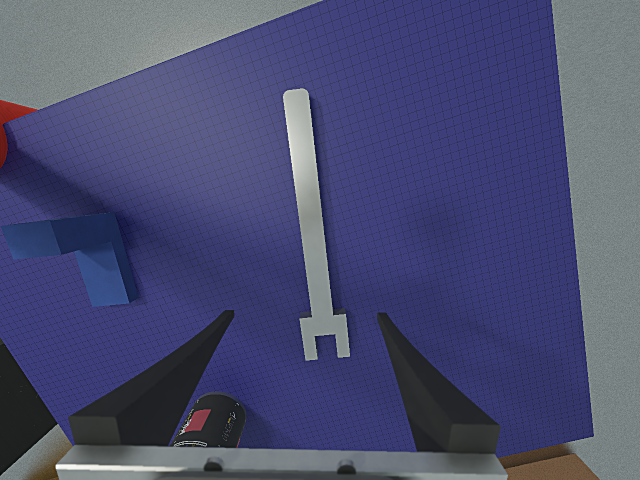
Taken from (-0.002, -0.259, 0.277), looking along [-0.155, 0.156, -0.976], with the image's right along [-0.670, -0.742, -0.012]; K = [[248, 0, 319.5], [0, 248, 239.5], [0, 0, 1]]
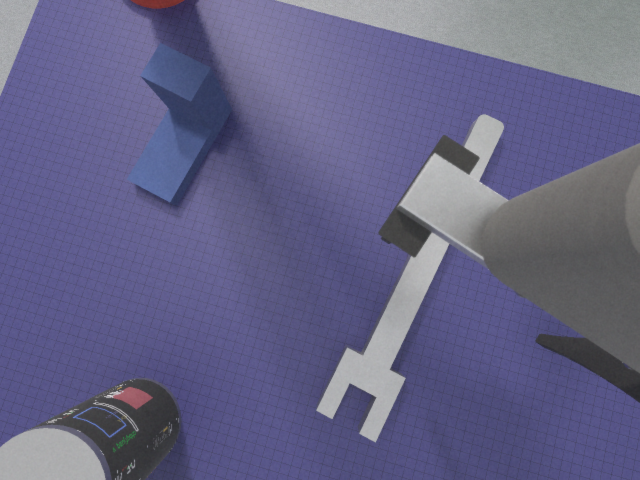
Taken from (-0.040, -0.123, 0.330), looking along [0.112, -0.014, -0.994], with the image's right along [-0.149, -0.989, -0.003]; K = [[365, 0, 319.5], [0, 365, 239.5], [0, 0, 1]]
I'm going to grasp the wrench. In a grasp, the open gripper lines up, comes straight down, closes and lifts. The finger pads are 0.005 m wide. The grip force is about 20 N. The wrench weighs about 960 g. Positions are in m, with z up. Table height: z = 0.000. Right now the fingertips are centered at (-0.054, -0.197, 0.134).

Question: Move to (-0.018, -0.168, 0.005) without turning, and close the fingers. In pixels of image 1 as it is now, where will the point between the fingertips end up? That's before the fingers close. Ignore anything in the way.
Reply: (273, 250)

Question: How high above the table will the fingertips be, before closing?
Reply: 0.005 m

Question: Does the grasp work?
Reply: No.
